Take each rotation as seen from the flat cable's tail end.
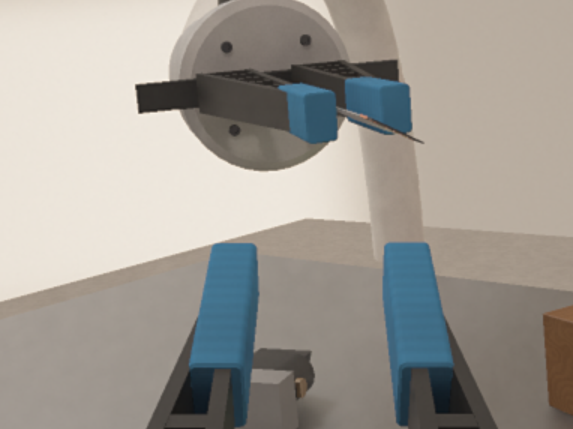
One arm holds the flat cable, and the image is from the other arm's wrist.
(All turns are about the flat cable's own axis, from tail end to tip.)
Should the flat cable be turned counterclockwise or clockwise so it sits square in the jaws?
Clockwise
